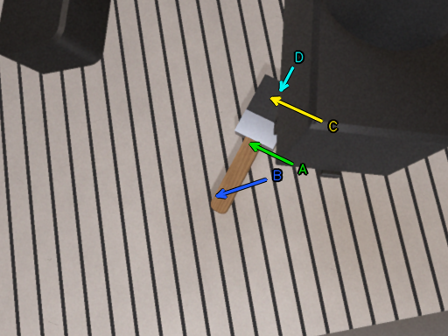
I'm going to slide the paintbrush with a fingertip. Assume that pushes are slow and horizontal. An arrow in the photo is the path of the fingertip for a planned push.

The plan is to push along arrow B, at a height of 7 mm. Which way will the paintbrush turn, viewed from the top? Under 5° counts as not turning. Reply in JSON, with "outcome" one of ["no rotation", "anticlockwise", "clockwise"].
{"outcome": "clockwise"}

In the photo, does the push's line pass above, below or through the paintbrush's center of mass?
Below it

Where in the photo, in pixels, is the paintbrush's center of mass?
(256, 135)

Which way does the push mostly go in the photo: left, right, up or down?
left
